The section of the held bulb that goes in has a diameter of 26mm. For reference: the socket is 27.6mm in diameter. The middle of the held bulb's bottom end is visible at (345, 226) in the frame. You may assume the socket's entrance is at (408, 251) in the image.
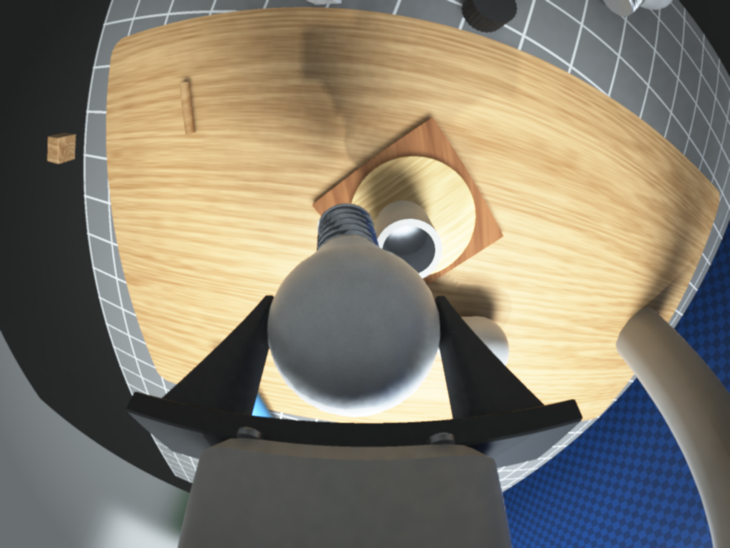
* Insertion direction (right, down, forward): [0.04, -0.47, 0.88]
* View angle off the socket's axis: 25 degrees
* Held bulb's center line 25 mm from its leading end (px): (348, 261)

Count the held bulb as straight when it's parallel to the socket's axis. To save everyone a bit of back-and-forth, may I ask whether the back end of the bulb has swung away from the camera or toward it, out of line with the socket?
Away

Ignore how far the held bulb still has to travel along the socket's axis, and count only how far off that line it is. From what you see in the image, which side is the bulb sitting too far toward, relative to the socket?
The left

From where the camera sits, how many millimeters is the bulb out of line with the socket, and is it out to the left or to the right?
30 mm, to the left
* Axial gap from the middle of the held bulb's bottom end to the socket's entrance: 10 mm
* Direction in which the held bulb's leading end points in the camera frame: [-0.09, -0.68, 0.73]
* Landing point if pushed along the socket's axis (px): (347, 219)

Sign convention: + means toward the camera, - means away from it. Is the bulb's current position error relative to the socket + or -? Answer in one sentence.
The error is +.

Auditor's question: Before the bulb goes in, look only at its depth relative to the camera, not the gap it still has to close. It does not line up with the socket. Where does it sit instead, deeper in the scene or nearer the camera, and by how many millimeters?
Nearer the camera, 18 mm

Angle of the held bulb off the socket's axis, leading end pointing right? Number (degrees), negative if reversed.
-7

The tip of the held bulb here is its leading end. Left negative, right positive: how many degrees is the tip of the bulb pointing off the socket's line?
-7°
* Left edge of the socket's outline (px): (381, 252)
